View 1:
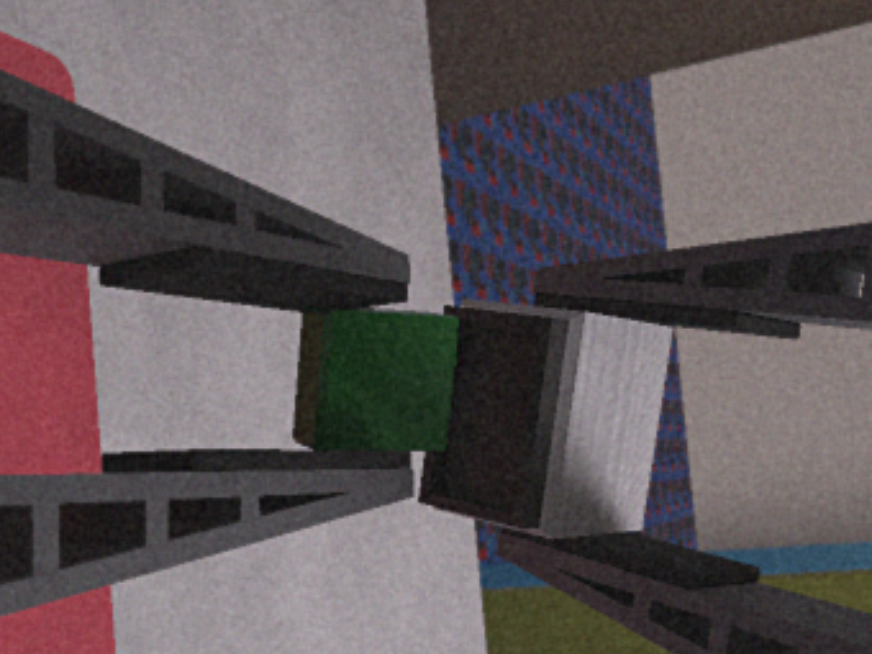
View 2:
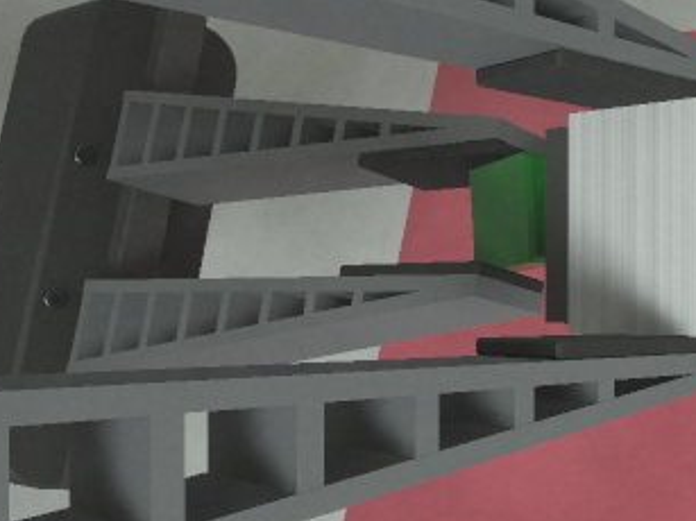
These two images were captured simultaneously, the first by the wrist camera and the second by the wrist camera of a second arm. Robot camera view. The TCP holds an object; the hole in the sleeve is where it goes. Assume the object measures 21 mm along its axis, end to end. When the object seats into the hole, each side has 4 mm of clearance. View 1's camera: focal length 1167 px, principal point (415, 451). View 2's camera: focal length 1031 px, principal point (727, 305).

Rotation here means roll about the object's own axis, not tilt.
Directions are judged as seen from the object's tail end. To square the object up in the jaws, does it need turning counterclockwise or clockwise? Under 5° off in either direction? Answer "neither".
Counterclockwise

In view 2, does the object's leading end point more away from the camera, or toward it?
Toward

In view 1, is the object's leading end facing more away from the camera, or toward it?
Away
